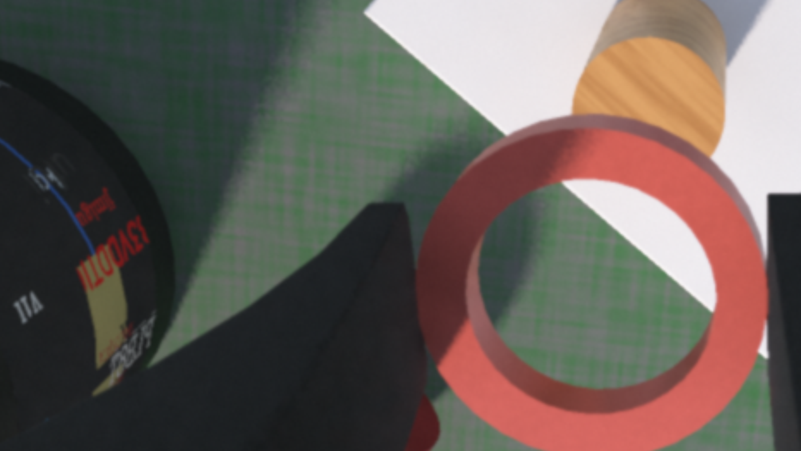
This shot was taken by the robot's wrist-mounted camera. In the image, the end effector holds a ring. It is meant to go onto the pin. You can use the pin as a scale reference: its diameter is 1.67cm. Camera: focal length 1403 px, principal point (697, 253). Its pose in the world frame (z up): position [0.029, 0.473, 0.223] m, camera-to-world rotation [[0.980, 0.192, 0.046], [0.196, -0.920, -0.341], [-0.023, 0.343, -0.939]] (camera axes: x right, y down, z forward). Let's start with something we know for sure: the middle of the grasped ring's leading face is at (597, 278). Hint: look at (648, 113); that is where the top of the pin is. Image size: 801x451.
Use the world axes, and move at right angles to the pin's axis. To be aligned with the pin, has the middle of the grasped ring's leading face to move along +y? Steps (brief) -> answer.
Move right ≈ 1.1 mm, along [1.00, -0.04, 0.00]
Move farther from the camera ≈ -6.3 mm, along [-0.04, -1.00, 0.00]
y: 1.1 × -0.04 + -6.3 × -1.0 = 6.3 mm
=> Yes

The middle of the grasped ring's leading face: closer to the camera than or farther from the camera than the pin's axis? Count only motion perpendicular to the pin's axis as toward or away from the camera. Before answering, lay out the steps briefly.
Leading end at (597, 278), pin at (648, 113)
Gap along the axis ≈ 34.3 mm
Pushed straight on, it lands at (625, 165)
Its miss has a component of 55.8 px farther from the camera
Scale that way ≈ 8.87 px/mm
Offset = 55.8 / 8.87 = 6.3 mm
=> Farther

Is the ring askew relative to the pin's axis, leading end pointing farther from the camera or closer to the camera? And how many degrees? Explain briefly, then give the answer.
If it were straight, the ring would be seen about 22° from end-on
It's seen about 21° from end-on
Its tail end leans 22 - 21 = 1° closer to the camera, so its leading end points farther from the camera
=> Farther, 1°

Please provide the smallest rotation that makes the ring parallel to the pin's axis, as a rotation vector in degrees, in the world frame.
[1, 1, 0]

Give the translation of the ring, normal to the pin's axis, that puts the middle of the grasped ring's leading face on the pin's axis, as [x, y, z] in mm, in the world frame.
[1.4, 6.2, 0.0]

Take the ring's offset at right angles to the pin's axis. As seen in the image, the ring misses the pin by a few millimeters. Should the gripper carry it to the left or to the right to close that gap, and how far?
To the right, 1.1 mm

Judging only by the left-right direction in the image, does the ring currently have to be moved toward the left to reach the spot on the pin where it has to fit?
No

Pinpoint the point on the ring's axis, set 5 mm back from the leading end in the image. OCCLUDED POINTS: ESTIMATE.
(590, 299)

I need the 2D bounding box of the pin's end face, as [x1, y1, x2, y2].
[571, 37, 725, 187]

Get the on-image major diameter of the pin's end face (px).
154 px

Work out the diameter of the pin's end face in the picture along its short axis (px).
149 px

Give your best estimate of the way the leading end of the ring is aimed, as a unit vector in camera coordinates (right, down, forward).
[0.04, -0.33, 0.94]

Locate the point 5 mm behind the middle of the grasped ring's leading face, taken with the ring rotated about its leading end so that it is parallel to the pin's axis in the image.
(592, 300)
